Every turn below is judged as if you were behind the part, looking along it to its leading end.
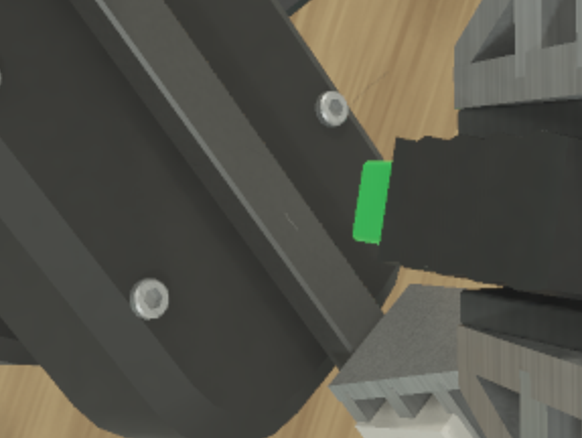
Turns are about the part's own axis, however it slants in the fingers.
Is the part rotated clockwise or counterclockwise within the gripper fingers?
Clockwise

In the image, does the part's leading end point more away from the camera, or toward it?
Away
